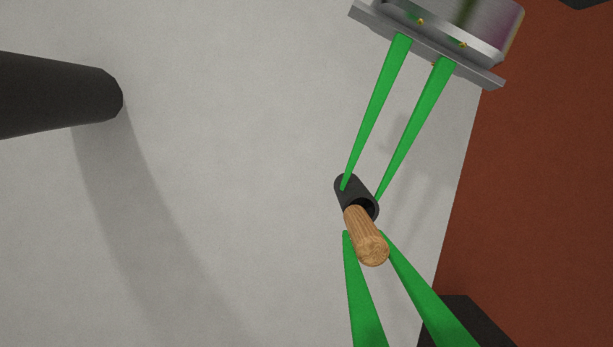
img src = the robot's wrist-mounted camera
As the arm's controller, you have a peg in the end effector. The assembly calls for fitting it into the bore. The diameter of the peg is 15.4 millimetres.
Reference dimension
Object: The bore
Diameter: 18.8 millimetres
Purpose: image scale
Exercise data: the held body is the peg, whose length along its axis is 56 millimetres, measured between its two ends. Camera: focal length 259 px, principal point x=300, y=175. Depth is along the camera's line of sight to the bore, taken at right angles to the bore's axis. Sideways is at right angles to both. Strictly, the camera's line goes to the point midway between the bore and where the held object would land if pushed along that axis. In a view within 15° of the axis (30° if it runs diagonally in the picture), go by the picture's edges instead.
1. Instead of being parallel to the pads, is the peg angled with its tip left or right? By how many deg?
2° right

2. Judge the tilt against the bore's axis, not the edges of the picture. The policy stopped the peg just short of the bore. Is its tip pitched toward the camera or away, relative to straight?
Its tip is pitched away from the camera.

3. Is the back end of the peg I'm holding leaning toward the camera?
Yes.

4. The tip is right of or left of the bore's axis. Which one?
Left

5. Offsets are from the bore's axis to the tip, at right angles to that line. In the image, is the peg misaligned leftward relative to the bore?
Yes

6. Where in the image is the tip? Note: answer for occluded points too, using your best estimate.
x=354, y=215

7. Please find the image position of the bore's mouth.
x=361, y=210

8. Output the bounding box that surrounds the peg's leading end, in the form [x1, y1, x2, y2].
[345, 206, 363, 223]

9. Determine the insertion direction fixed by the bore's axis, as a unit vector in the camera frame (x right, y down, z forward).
[0.01, -0.24, 0.97]

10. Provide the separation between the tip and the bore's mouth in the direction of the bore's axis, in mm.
3.3

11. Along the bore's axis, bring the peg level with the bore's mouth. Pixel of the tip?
x=353, y=213

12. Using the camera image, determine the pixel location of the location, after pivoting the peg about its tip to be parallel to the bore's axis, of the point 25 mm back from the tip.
x=362, y=232
